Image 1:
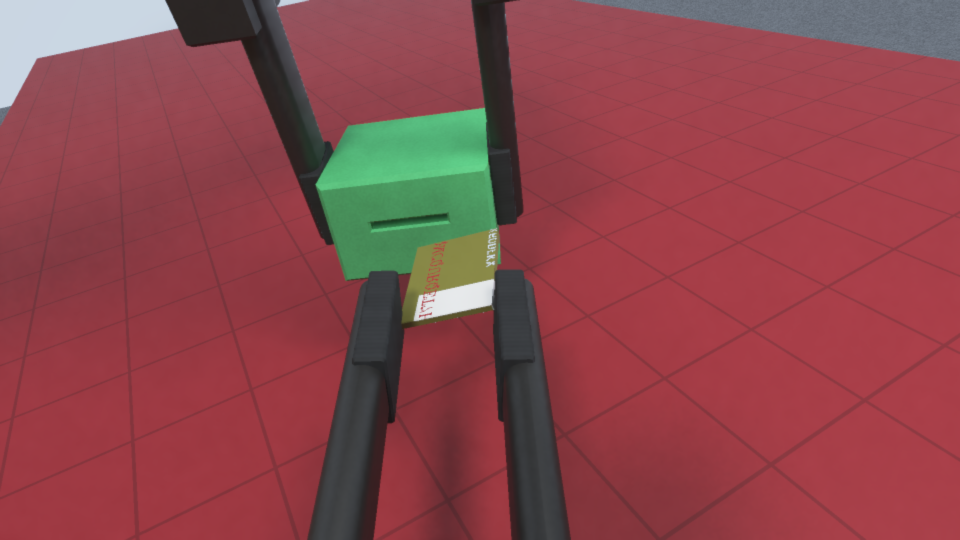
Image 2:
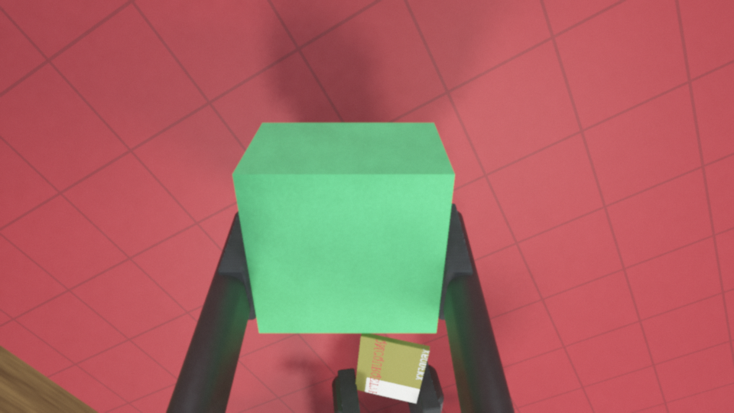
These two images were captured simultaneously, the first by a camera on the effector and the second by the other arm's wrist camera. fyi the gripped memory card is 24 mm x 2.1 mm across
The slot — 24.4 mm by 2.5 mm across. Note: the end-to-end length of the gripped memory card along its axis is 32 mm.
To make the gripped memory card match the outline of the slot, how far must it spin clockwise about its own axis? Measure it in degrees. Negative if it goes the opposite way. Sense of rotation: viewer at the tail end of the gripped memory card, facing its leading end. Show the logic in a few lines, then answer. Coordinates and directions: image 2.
Across its leading end, its midline runs from (361, 333) to (429, 348)
Matched to the slot, that would run from (360, 339) to (429, 342)
So it's rolled about 11° anticlockwise
=> 11

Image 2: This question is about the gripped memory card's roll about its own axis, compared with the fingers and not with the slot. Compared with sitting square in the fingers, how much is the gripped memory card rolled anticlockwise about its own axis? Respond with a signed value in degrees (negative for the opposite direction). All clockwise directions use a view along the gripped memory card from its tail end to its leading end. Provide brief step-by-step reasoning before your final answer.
Across its leading end, its midline runs from (361, 333) to (429, 348)
Square in the fingers, that would run from (361, 342) to (428, 338)
So it's rolled about 19° anticlockwise
=> 19

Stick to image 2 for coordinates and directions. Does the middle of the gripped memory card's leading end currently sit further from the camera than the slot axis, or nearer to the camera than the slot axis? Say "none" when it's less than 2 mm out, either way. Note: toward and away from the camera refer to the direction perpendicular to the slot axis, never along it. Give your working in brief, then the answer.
Image 2: leading end at (395, 340), slot at (347, 300)
Image 1: leading end at (457, 240), slot at (409, 222)
Let g be the gap along the axis, d the offset away from image 2's camera, and s the offset to the right in image 2
s ≈ 16.2 mm
In image 2 it looks 14.3 mm out along the axis: 0.74 g - 0.67 d + 0.05 s = 14.3
In image 1 it looks 2.0 mm out along the axis: 0.49 g + 0.8 d - 0.34 s = 2.0
Solving: g = 17.2 mm, d = -1.1 mm
=> none

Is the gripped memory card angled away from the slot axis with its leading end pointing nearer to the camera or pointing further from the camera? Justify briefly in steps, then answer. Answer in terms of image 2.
Leading end at (395, 340)
30 mm back along its center line: (386, 391)
If it were straight, that would be at (392, 396)
The difference has a component of 5.0 px further from the camera
At about 2.27 px/mm, that's 5.0 / 2.27 = 2.2 mm
Its tail end leans asin(2.2 / 30) = 4° that way, so its leading end points nearer to the camera
=> Nearer

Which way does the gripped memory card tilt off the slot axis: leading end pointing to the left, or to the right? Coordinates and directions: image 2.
Right

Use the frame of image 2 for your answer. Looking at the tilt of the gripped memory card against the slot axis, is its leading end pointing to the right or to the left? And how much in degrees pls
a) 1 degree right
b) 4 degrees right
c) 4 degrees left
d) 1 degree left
b

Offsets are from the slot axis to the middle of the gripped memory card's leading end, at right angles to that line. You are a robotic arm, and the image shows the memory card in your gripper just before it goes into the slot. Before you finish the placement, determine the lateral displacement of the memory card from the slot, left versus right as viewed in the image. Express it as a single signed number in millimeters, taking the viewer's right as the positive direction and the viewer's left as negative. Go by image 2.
+16.2 mm

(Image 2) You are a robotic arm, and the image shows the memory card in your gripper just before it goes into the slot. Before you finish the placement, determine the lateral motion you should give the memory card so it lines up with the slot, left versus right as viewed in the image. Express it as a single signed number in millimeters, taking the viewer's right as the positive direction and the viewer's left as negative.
-16.2 mm
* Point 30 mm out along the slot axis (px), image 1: (397, 276)
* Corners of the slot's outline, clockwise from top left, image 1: (369, 223), (446, 214), (448, 221), (371, 230)
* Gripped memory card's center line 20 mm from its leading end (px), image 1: (450, 285)
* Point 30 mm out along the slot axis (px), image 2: (349, 362)
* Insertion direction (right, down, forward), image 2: [0.00, -0.86, -0.51]
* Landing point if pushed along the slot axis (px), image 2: (397, 303)
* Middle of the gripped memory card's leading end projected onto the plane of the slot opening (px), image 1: (459, 212)

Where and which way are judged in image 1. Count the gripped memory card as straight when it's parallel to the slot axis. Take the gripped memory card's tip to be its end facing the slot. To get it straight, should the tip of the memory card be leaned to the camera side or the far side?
Lean it 5° to the far side.

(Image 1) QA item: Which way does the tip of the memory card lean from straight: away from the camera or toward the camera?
The tip leans 5° toward the camera.
